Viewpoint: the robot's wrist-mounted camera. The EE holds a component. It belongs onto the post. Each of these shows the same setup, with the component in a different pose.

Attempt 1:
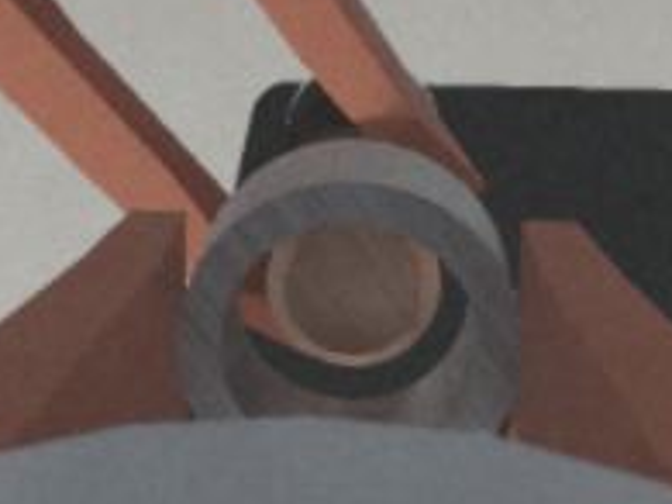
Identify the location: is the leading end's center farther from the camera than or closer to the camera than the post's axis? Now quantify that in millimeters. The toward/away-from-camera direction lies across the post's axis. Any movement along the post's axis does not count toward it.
0.0 mm
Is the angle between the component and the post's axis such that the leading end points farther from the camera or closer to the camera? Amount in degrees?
0°
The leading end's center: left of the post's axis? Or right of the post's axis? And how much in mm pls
0.0 mm
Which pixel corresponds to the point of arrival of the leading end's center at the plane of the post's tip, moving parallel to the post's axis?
[353, 289]

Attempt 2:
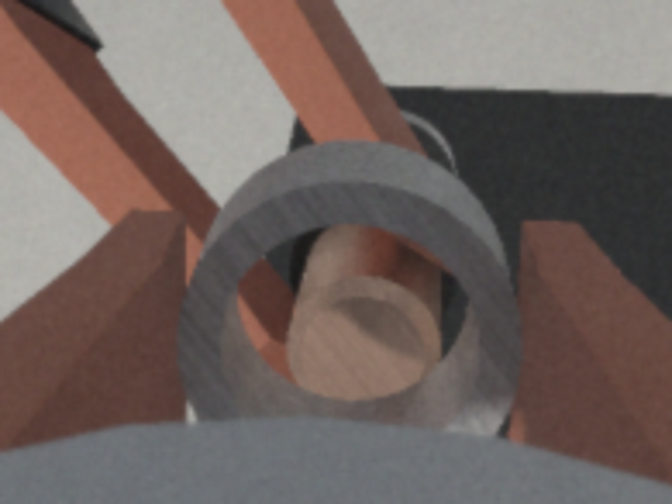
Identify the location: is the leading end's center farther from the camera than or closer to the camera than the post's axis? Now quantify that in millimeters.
Closer, 14.6 mm
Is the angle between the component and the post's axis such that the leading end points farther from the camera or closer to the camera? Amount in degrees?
Farther, 2°
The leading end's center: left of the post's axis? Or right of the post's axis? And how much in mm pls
Left, 2.2 mm
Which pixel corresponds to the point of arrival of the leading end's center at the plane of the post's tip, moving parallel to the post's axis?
[361, 243]

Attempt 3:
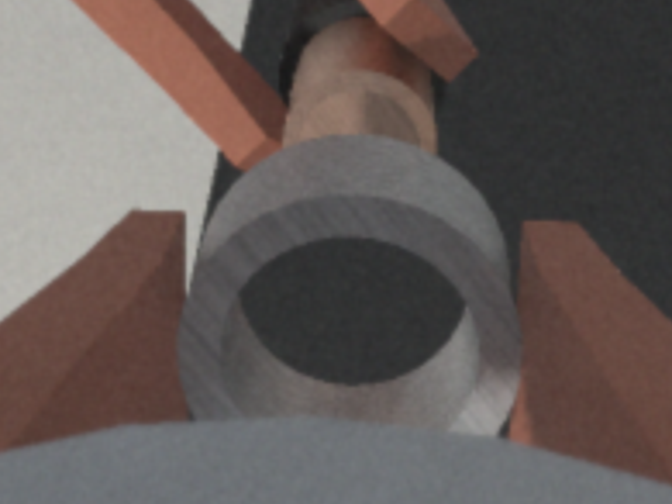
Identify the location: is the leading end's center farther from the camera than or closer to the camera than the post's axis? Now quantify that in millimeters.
Farther, 5.8 mm
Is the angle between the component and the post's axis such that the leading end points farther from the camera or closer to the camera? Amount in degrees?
0°
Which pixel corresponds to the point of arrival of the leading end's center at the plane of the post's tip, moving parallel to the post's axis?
[358, 193]

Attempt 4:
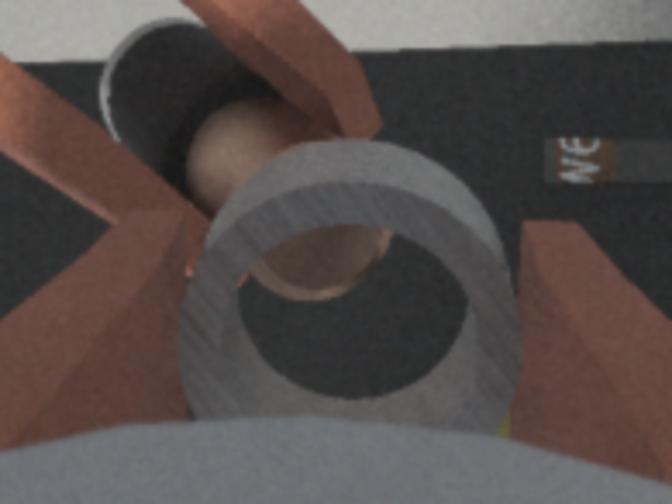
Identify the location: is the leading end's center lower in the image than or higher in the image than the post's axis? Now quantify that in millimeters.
Lower, 4.0 mm
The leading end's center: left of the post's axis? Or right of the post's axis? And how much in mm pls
Left, 0.1 mm
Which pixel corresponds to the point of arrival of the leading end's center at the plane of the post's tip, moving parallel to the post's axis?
[320, 259]

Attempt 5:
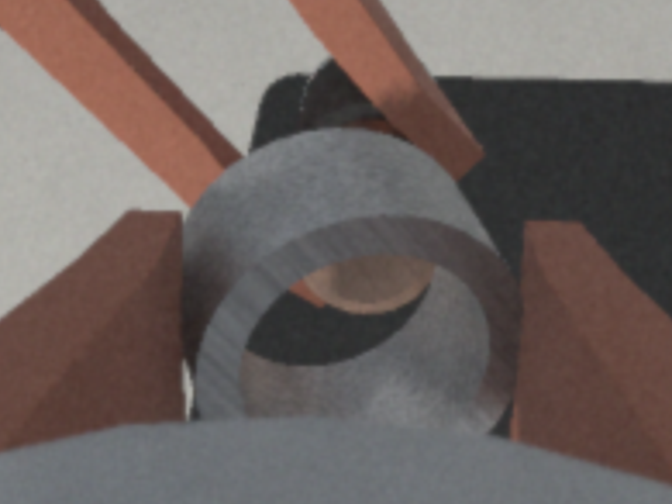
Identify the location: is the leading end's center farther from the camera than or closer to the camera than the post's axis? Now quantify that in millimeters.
Closer, 3.3 mm
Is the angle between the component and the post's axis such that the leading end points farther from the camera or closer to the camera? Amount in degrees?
Closer, 14°
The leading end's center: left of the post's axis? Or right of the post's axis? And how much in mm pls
Left, 4.8 mm
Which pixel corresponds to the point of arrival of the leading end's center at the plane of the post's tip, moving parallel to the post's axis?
[330, 215]
